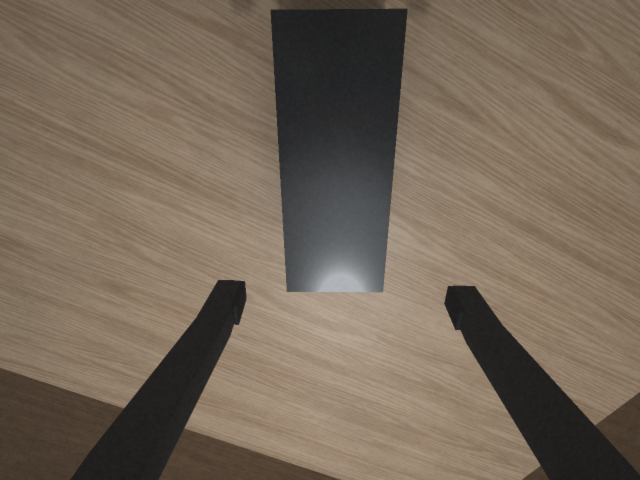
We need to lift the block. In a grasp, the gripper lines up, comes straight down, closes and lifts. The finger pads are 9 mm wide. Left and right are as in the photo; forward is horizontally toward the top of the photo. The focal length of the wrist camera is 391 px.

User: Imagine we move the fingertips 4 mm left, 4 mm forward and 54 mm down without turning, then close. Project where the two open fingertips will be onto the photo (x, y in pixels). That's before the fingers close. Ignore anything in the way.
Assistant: (257, 222) and (412, 226)

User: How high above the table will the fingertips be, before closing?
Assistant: 75 mm

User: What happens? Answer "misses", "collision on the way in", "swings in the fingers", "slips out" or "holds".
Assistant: misses

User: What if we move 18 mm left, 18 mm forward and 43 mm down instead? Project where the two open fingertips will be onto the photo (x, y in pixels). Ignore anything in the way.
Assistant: (222, 206) and (390, 209)

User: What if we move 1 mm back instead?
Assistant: (246, 291) and (445, 296)

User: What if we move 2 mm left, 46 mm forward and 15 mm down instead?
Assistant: (236, 171) and (447, 176)

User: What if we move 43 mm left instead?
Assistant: (141, 288) and (340, 293)

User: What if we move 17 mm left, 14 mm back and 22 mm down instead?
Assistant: (220, 286) and (392, 290)

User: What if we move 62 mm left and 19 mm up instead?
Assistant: (70, 317) and (290, 322)

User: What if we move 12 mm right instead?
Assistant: (274, 290) and (474, 294)

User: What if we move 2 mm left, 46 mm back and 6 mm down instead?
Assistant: (252, 360) and (422, 365)
